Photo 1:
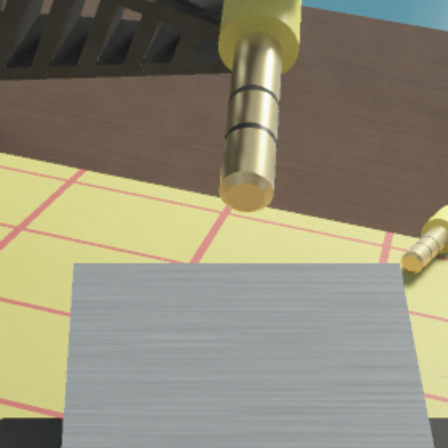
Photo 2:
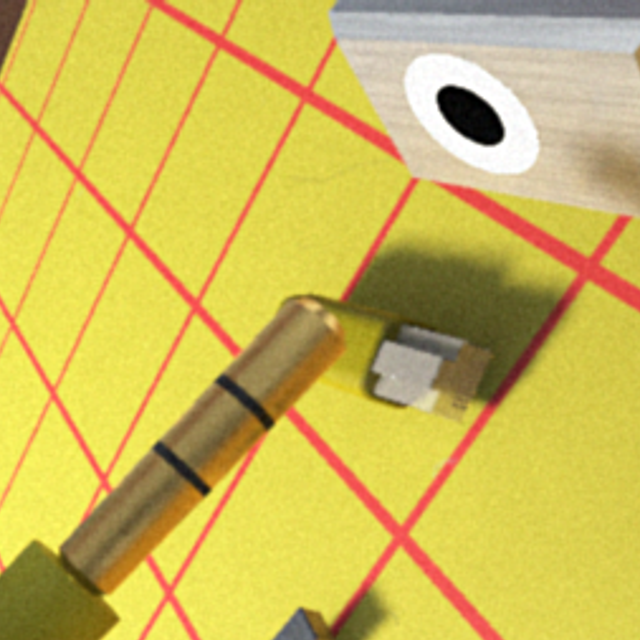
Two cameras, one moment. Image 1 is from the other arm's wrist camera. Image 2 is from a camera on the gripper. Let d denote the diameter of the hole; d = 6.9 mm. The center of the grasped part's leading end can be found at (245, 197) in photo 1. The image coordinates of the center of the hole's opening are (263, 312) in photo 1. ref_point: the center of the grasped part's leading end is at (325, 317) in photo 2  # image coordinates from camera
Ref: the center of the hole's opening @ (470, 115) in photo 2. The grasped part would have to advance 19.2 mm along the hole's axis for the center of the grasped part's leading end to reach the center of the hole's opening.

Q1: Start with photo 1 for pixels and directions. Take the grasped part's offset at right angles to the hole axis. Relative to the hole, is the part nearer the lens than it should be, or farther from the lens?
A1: Farther
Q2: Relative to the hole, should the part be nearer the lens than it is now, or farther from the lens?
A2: Nearer
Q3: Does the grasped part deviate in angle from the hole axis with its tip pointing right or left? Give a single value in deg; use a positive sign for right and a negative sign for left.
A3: -6
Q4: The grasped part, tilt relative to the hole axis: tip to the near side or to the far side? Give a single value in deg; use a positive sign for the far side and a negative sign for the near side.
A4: -3
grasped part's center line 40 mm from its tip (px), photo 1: (262, 6)
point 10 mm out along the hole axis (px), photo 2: (385, 212)
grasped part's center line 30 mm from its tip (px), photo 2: (77, 578)
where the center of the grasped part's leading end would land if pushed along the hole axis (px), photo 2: (486, 134)
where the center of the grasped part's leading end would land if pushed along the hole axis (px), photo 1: (254, 325)
